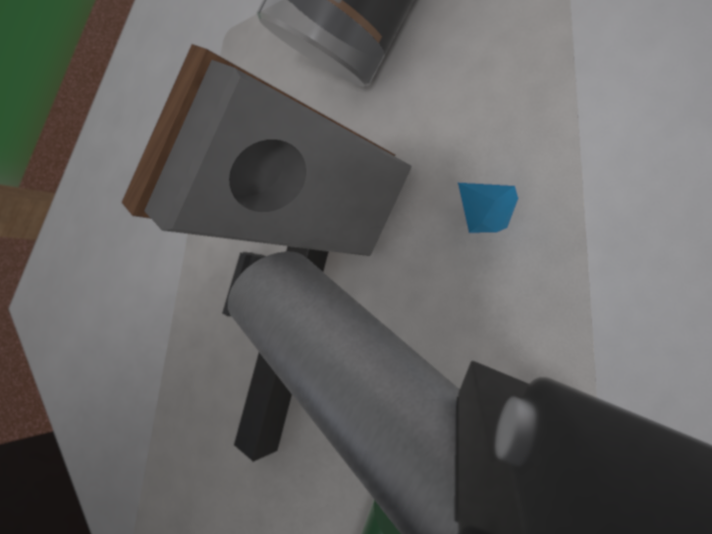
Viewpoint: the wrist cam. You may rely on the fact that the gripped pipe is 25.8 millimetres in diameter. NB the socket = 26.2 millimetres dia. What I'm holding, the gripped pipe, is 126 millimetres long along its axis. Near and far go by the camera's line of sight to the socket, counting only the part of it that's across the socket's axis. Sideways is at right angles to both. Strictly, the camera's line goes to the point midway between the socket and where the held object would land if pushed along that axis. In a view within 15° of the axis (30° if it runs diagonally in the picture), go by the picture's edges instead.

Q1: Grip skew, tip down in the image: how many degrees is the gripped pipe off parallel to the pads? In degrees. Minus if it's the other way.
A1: -5
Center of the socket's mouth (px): (271,176)
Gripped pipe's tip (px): (274,288)
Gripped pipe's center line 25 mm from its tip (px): (319,335)
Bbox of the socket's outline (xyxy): [229, 139, 306, 212]

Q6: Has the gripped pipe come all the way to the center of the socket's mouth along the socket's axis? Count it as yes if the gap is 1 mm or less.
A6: No
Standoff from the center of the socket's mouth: 2.5 cm
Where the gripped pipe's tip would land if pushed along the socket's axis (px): (237,254)
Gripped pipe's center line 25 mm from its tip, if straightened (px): (321,333)
